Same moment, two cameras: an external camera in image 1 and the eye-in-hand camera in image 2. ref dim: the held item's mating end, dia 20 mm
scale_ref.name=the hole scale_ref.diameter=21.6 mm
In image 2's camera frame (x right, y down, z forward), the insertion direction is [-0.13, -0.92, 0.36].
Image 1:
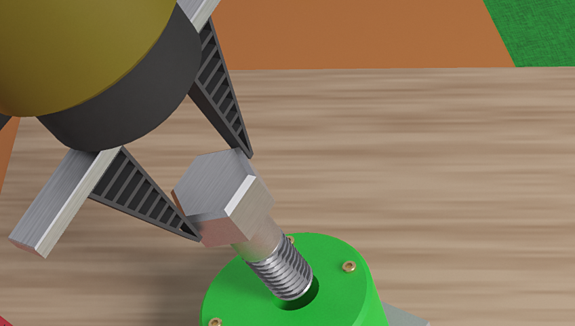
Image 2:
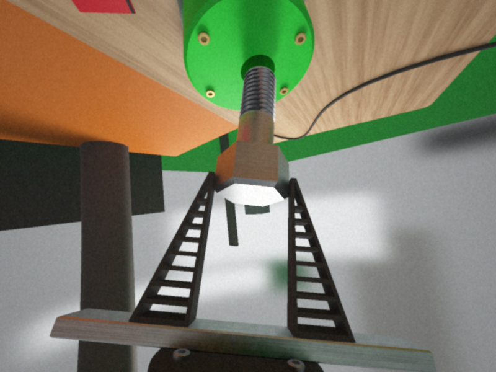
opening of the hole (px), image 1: x=294, y=290
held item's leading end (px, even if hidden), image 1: x=292, y=281
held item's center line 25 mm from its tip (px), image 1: x=267, y=251
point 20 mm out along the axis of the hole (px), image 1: x=281, y=259
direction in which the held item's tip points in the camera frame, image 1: [0.41, 0.57, 0.72]
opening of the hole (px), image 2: x=257, y=71
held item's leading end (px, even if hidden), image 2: x=259, y=79
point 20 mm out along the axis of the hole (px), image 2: x=262, y=96
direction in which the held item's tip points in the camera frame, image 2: [0.08, -0.92, 0.39]
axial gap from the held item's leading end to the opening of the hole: 0.6 cm
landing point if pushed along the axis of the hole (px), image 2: x=258, y=72
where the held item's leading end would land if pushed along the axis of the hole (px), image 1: x=296, y=290

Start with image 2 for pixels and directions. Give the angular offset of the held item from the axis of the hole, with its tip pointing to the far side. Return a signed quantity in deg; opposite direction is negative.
4

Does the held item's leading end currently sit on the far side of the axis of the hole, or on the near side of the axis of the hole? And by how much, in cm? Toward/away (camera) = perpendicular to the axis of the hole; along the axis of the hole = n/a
0.1 cm to the far side

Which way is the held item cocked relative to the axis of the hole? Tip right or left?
right
